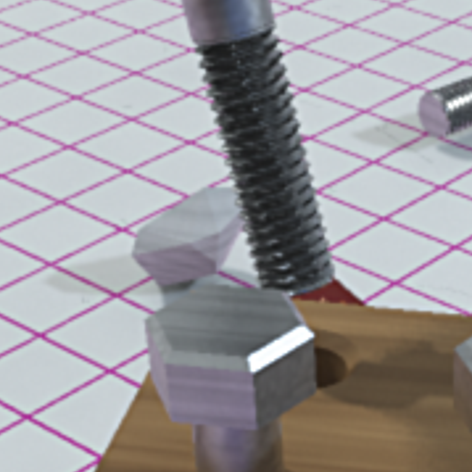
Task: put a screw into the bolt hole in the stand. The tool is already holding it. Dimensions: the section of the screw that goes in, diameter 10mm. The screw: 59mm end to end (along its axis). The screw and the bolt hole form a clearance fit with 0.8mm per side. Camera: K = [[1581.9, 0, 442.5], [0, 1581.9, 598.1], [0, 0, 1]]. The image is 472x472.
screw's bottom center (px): (297, 283)
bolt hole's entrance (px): (301, 358)
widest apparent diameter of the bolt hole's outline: 91 px
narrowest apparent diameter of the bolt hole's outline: 48 px
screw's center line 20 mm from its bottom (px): (256, 119)
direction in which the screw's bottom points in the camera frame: [0.20, 0.85, 0.50]
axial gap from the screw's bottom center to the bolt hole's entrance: 11.3 mm
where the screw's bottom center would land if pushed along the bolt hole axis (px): (302, 363)
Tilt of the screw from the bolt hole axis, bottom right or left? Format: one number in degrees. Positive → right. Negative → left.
+11
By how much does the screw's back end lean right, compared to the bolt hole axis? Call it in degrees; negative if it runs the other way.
-11
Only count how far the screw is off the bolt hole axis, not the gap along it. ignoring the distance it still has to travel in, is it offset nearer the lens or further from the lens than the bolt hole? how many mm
nearer the lens, 1.2 mm
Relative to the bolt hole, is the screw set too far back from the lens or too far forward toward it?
Too far forward toward the lens, 1.2 mm.
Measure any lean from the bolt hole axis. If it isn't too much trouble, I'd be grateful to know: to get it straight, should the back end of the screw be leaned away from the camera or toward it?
Toward
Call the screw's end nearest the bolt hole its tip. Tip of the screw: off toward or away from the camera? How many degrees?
Toward, 11°
